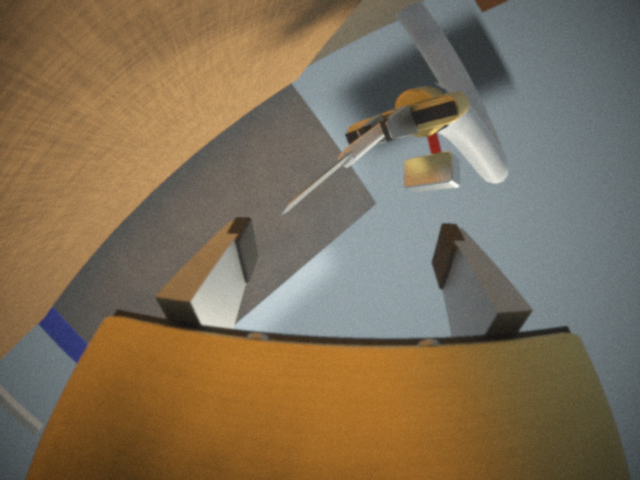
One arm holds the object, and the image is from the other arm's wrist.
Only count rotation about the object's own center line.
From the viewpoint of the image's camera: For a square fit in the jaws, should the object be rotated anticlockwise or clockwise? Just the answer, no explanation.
Clockwise

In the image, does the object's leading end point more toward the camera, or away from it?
Toward

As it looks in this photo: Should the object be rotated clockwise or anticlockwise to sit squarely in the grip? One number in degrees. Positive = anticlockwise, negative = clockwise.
-26

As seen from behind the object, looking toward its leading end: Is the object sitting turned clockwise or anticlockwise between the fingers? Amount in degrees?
Clockwise, 26 degrees

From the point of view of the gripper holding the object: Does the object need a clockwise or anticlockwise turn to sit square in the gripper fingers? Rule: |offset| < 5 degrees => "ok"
Anticlockwise
